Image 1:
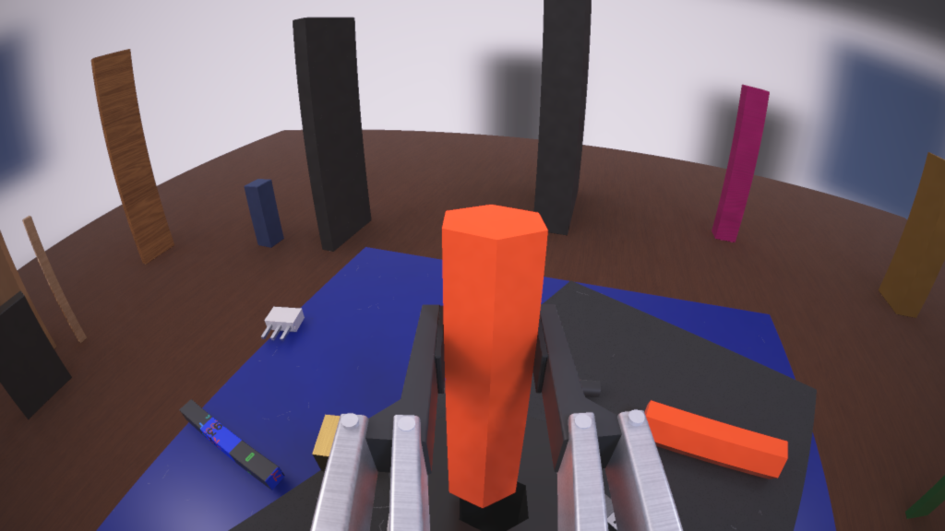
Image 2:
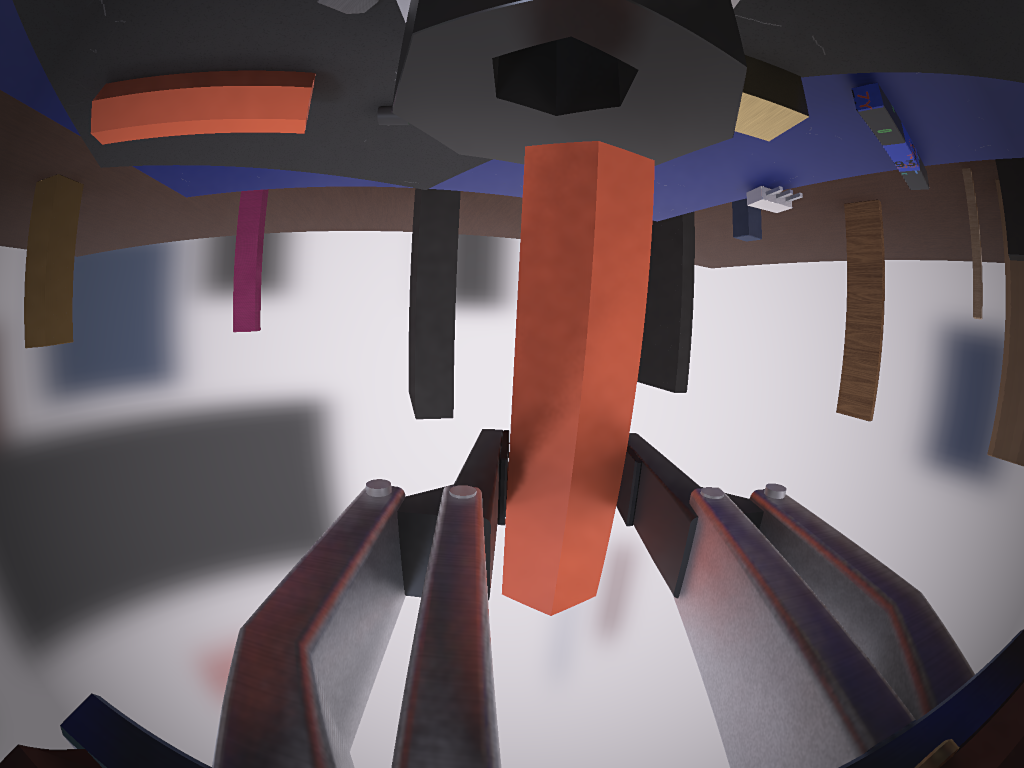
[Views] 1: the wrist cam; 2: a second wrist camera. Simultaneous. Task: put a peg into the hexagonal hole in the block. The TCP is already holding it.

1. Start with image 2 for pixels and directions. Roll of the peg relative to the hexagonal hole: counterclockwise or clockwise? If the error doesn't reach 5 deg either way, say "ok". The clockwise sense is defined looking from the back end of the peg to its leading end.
ok

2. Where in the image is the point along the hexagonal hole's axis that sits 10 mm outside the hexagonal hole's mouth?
(562, 113)

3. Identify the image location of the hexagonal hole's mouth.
(562, 82)

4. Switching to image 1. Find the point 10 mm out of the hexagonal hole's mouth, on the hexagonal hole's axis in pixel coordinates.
(494, 494)

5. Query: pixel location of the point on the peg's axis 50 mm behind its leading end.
(485, 406)

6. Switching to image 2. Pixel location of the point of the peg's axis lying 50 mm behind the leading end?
(573, 352)

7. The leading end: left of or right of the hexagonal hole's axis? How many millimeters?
Right, 5.8 mm

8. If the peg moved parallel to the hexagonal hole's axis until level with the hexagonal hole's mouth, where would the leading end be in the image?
(585, 90)

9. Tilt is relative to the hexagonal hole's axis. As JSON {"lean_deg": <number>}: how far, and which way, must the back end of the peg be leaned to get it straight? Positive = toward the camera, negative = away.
{"lean_deg": 7}

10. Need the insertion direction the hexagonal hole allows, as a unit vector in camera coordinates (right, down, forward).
[0.04, -0.99, -0.16]

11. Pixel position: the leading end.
(585, 161)

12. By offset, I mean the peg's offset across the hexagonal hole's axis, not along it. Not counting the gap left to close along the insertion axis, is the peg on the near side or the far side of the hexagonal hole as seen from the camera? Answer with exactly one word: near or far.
far

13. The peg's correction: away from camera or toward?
Toward the camera.

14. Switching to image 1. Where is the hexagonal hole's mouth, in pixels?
(493, 502)

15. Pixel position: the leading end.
(482, 478)

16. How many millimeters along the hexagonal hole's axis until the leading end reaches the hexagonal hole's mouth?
22.0 mm

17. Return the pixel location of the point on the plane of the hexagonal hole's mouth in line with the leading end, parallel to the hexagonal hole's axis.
(481, 497)

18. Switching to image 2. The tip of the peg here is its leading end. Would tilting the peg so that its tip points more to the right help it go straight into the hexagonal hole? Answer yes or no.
no

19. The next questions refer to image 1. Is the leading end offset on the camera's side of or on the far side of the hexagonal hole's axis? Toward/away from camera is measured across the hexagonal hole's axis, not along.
Far side

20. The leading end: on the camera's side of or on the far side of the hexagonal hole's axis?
Far side
